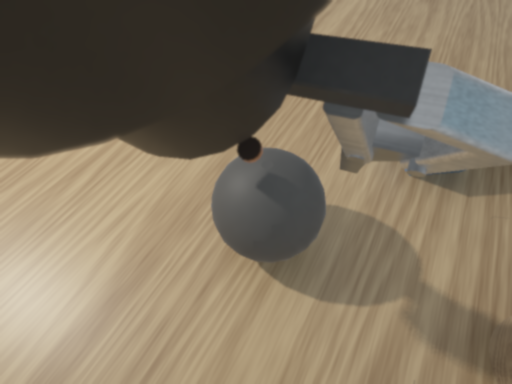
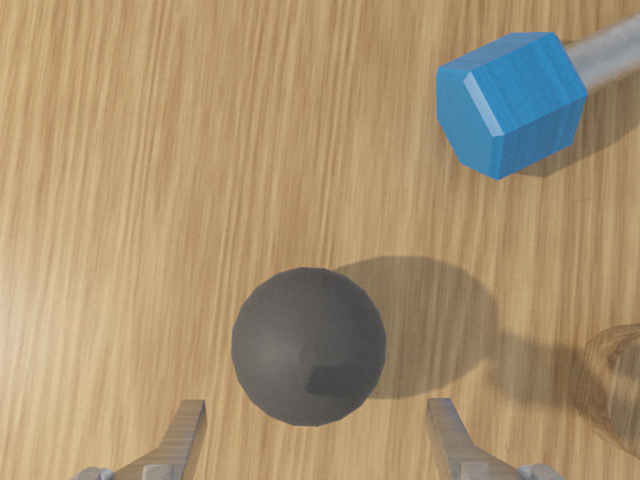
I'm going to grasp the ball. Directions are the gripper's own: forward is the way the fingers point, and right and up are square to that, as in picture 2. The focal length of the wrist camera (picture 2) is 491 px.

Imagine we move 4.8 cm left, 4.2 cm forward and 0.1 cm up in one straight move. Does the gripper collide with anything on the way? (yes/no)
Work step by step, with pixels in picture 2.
Path of the gripper's tip: [316, 411] to [180, 324]
Height above the table: 8.9 cm to 5.3 cm
After 4.5 cm, a finger hits the ball at [315, 357].
Answer: yes

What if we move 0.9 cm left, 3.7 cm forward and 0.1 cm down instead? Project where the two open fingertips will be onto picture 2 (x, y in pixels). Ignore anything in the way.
[200, 335] and [377, 334]

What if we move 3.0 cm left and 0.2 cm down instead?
[100, 419] and [319, 418]

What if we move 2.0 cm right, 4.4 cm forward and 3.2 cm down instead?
[288, 391] and [446, 390]
